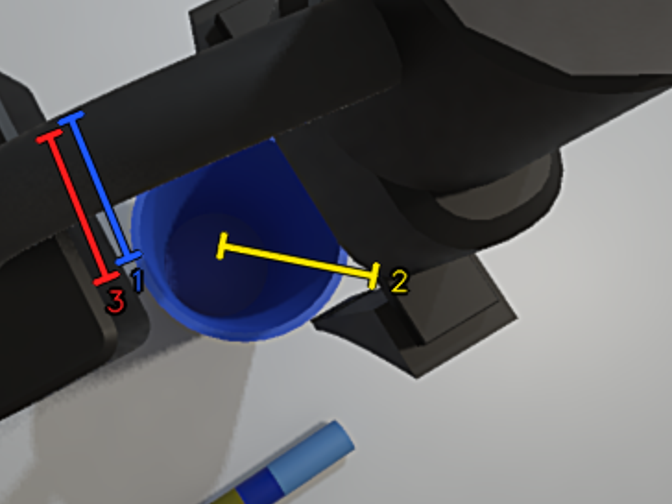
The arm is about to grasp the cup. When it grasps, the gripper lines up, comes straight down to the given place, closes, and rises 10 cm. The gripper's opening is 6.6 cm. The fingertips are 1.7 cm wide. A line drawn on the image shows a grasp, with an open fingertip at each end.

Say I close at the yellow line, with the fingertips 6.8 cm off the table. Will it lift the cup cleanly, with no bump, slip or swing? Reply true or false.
true
